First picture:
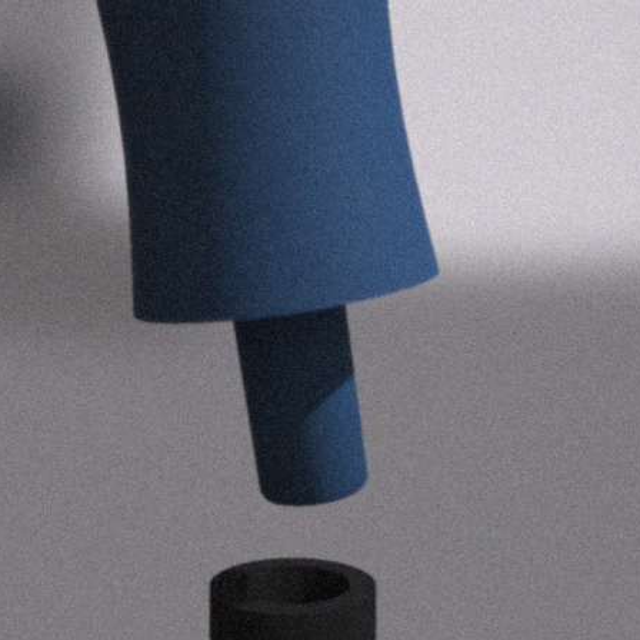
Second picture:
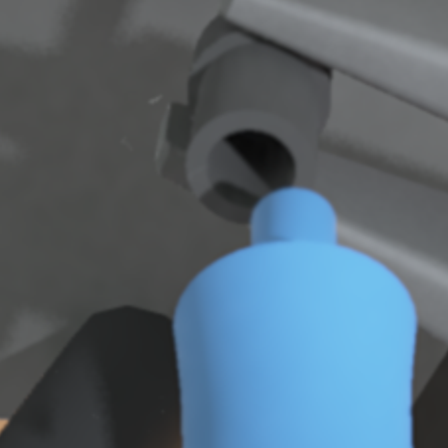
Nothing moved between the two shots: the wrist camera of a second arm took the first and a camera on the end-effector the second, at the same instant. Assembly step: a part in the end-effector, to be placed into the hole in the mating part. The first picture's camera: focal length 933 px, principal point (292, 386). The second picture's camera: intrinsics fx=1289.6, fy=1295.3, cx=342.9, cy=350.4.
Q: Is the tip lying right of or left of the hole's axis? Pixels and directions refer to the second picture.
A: right

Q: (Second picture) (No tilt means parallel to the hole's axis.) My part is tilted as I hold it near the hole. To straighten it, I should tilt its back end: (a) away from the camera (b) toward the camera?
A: b

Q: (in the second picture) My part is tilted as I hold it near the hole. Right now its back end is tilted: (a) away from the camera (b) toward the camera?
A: a

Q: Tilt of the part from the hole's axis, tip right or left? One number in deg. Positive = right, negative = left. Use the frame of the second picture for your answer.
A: -3

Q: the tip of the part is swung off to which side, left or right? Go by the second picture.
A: left
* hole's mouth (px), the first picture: (292, 583)
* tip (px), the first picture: (314, 486)
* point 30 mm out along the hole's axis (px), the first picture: (292, 222)
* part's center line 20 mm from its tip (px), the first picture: (277, 230)
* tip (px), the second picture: (293, 219)
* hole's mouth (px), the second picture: (251, 169)
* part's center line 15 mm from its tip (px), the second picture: (295, 325)
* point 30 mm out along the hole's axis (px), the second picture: (232, 337)
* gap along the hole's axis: 9.4 mm
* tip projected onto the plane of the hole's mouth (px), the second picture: (296, 172)
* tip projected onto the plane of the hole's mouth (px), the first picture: (314, 602)

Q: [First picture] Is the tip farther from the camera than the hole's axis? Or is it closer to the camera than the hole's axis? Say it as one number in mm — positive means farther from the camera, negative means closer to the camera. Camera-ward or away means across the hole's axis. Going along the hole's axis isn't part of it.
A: -4.5

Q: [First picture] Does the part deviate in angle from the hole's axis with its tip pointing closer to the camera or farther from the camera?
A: farther

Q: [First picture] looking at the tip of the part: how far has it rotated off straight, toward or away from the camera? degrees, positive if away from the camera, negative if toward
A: +6°
